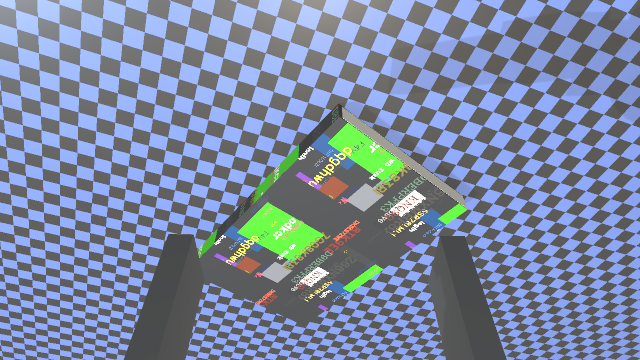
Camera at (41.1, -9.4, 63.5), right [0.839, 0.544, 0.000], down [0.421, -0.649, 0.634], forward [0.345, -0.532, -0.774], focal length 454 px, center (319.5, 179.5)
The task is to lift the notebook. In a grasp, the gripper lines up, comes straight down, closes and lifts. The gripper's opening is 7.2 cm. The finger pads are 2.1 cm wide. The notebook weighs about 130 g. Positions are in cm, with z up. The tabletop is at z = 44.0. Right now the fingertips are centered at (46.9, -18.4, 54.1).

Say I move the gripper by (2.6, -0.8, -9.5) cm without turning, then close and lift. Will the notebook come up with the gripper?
No
